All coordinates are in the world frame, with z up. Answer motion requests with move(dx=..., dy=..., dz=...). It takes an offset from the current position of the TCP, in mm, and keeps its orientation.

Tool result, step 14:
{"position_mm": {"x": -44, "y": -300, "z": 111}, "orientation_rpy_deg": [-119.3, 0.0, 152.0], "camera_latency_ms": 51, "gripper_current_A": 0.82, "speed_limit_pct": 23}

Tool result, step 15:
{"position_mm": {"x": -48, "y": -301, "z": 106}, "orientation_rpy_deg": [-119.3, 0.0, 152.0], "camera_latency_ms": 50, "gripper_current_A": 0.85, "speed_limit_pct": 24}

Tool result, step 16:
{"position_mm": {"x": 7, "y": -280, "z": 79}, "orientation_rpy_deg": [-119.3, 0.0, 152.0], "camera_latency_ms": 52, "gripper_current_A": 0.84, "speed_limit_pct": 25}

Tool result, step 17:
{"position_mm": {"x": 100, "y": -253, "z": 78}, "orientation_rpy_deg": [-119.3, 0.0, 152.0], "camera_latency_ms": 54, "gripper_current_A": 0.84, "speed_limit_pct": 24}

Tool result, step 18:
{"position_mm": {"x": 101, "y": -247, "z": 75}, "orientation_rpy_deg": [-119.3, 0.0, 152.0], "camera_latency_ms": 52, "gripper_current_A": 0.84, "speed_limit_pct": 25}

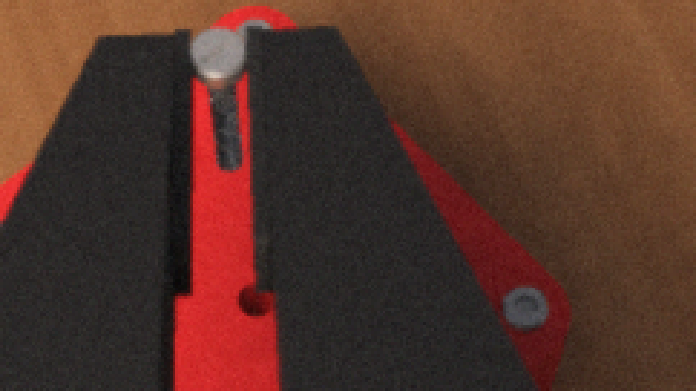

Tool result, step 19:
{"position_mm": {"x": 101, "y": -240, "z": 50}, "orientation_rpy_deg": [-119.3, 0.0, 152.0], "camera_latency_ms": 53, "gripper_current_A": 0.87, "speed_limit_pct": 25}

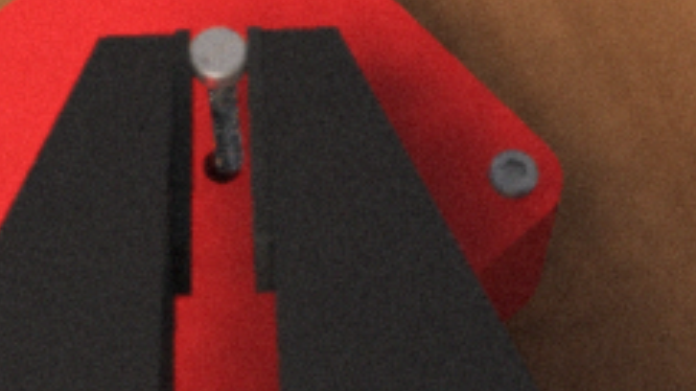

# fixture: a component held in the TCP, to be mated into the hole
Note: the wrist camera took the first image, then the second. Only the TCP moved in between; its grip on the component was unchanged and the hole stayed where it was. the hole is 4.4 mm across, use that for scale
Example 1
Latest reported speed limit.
25%
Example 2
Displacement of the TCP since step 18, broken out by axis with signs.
{"x": 0, "y": 7, "z": -25}
